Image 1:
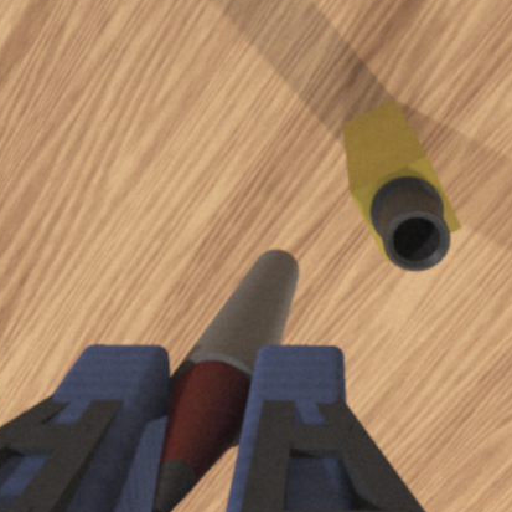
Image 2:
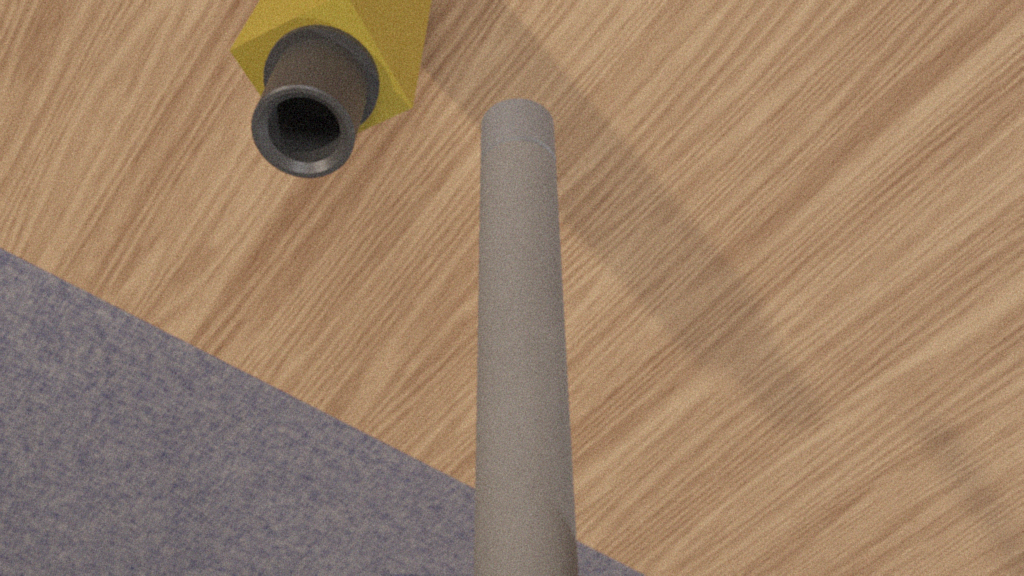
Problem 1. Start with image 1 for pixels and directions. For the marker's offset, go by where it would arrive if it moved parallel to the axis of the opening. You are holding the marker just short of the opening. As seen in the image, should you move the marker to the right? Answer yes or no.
Yes
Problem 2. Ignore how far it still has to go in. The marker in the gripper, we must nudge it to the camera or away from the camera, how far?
To the camera, 3 mm.
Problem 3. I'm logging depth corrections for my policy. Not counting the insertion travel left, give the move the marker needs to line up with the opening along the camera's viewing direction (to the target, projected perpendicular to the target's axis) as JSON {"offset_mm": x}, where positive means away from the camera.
{"offset_mm": -3}
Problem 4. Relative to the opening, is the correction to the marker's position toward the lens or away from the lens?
Toward the lens
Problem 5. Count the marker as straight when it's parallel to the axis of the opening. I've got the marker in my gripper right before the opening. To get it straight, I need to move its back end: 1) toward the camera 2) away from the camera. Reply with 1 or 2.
2
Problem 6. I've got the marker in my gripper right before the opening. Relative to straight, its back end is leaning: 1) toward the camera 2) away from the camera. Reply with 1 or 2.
1
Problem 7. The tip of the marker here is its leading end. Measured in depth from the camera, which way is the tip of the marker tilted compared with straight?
Away from the camera
